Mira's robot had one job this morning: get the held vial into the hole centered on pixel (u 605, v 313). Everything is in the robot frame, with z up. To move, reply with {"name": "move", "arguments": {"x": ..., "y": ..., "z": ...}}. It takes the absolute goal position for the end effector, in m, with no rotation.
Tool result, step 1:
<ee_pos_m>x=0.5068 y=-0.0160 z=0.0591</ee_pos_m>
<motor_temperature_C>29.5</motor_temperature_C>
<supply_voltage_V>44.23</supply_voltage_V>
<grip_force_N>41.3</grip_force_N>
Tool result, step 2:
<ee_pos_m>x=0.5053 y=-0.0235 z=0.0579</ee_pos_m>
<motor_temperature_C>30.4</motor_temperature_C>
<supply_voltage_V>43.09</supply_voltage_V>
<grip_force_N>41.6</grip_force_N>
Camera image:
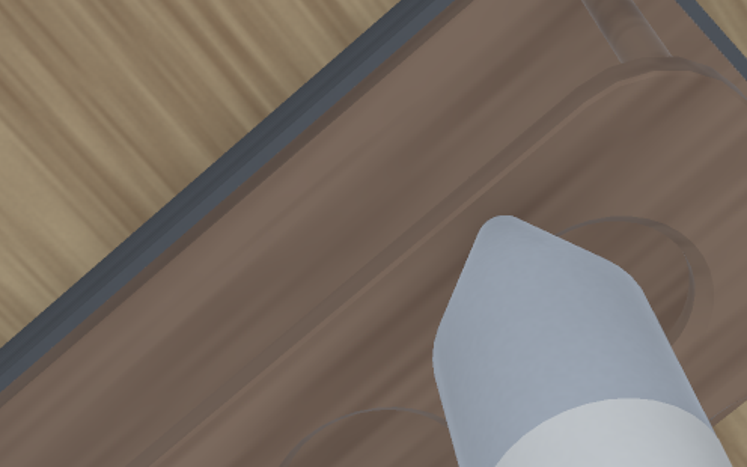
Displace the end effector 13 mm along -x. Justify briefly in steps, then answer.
Now at x=0.5053 y=-0.0235 z=0.0579
Move by x=-0.0130 y=0.0000 z=0.0000
x: 0.5053 - 0.0130 = 0.4923
y: -0.0235 + 0.0000 = -0.0235
z: 0.0579 + 0.0000 = 0.0579
Answer: {"name": "move", "arguments": {"x": 0.4923, "y": -0.0235, "z": 0.0579}}
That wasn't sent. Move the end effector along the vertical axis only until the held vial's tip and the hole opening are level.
{"name": "move", "arguments": {"x": 0.5053, "y": -0.0235, "z": 0.0563}}
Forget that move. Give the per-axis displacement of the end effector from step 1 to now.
x=-0.0015 y=-0.0075 z=-0.0012
